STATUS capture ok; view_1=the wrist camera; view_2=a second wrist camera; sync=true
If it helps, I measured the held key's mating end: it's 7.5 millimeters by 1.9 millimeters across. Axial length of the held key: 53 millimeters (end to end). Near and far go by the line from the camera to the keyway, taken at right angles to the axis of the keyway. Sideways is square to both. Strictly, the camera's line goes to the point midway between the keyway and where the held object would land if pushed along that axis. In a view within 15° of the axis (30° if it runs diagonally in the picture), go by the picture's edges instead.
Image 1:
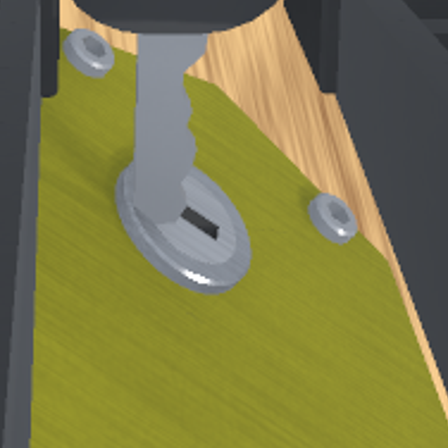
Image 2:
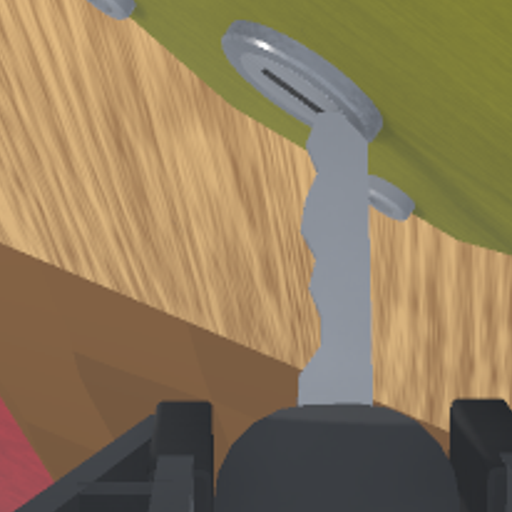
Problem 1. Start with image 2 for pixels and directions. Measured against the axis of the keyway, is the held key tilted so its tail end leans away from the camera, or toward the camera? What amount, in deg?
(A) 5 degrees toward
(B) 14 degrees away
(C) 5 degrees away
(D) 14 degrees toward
A
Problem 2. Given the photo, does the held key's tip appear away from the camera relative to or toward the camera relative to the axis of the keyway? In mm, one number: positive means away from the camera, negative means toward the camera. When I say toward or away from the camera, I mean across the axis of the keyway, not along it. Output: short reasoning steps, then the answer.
Image 2: tip at [329, 115], keyway at [295, 93]
Image 1: tip at [165, 217], keyway at [190, 215]
Let g be the gap along the axis, d the offset away from image 2's camera, and s the offset to the right in image 2
s ≈ 4.1 mm
In image 2 it looks -0.1 mm out along the axis: 0.97 g + 0.25 d = -0.1
In image 1 it looks -1.9 mm across the axis (right is positive): -0.49 d - 0.87 s = -1.9
Solving: g = 0.8 mm, d = -3.4 mm
Answer: -3.4
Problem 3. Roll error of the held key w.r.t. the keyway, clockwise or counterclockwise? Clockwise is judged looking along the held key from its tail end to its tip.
counterclockwise
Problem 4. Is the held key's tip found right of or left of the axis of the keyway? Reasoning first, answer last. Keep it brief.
Tip at [329, 115], keyway at [295, 93]
Gap along the axis ≈ 0.8 mm
Pushed straight in, it lands at [333, 108]
Its miss has a component of 40.4 px right
Scale that way ≈ 9.82 px/mm
Offset = 40.4 / 9.82 = 4.1 mm
Answer: right
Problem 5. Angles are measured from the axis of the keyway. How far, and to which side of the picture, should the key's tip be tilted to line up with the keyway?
33° to the right
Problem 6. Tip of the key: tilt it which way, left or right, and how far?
33° to the right
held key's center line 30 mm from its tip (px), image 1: [174, 19]
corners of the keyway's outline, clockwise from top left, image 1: [163, 189], [218, 226], [216, 241], [160, 204]
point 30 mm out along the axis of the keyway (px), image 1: [350, 54]
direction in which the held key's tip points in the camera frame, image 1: [0.00, 0.83, 0.56]
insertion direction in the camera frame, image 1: [-0.56, 0.70, 0.45]
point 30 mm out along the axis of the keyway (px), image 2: [134, 336]
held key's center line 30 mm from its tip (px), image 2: [334, 412]
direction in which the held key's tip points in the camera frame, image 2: [-0.01, -0.99, 0.12]
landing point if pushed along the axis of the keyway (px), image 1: [161, 221]
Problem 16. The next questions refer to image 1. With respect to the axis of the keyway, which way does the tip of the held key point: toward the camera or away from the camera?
away
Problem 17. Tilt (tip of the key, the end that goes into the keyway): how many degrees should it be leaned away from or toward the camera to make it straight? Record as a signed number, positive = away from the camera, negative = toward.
-22°
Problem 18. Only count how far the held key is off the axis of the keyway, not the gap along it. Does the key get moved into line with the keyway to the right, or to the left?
right
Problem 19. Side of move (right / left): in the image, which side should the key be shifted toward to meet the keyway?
Right
